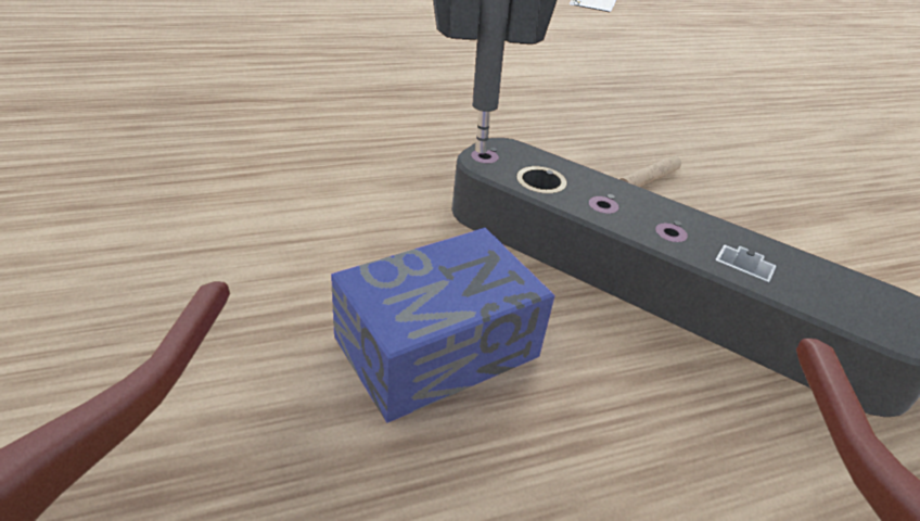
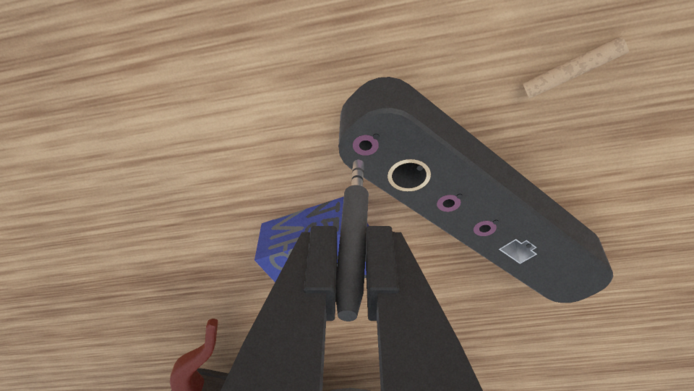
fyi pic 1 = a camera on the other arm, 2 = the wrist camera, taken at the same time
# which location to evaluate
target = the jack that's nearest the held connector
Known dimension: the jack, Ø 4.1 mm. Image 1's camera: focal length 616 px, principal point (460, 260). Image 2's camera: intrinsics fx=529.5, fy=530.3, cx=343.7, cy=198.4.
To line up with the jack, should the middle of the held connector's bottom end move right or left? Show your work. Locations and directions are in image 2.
Tip at (358, 162), jack at (365, 145)
Gap along the axis ≈ 3.7 mm
Pushed straight in, it lands at (358, 155)
Its miss has a component of 6.7 px left
Scale that way ≈ 3.17 px/mm
Offset = 6.7 / 3.17 = 2.1 mm
Final answer: Right
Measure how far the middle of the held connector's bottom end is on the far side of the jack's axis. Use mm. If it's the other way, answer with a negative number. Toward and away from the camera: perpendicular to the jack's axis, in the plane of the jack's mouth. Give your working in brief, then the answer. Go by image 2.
Image 2: tip at (358, 162), jack at (365, 145)
Image 1: tip at (481, 151), jack at (484, 156)
Let g be the gap along the axis, d the offset away from image 2's camera, and s the offset to the right in image 2
s ≈ -2.1 mm
In image 2 it looks 5.5 mm out along the axis: 0.63 g + 0.78 d + 0.01 s = 5.5
In image 1 it looks 1.2 mm out along the axis: 0.88 g - 0.47 d + 0.1 s = 1.2
Solving: g = 3.8 mm, d = 4.0 mm
Final answer: 4.0
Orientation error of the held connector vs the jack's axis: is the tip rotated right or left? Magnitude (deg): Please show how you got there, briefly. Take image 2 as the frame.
Tip at (358, 162)
50 mm back along its center line: (348, 295)
If it were straight, that would be at (356, 295)
The difference has a component of 7.4 px left
At about 4.06 px/mm, that's 7.4 / 4.06 = 1.8 mm
Its back end leans asin(1.8 / 50) = 2° that way, so its tip points right
Final answer: 2° right
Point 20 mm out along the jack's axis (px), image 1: (493, 92)
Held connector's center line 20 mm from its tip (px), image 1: (487, 84)
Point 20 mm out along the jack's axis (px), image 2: (365, 189)
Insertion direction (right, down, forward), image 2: [0.03, -0.70, 0.71]
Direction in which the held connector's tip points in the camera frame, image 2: [0.07, -0.70, 0.71]
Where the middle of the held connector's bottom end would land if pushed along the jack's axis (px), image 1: (479, 163)
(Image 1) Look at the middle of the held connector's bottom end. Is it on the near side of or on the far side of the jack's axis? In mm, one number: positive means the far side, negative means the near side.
-4.4
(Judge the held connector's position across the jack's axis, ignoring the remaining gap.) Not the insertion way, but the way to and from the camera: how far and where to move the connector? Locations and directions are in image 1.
4.4 mm farther from the camera
